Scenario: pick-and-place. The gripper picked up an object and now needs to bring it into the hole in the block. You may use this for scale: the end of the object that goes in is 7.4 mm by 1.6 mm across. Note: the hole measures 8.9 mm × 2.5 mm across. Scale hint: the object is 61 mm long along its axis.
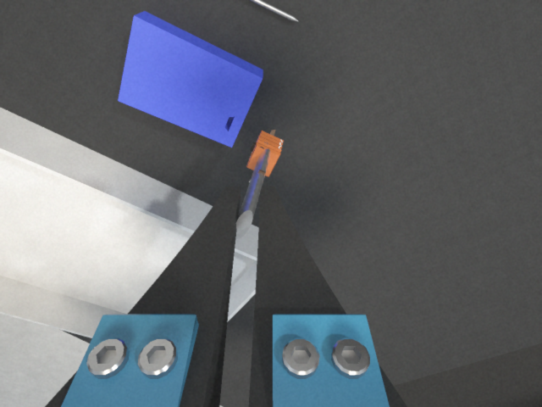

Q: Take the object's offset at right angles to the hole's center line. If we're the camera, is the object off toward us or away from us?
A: toward us
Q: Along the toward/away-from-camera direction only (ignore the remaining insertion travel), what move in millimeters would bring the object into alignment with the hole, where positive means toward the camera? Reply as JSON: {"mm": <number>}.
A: {"mm": -7.3}
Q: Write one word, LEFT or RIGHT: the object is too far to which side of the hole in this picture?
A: RIGHT
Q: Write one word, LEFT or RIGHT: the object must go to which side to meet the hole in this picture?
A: LEFT
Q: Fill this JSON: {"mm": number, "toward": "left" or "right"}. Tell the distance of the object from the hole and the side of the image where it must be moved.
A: {"mm": 20.2, "toward": "left"}
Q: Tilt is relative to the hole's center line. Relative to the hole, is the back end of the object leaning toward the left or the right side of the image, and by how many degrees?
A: Toward the left side, 8 degrees
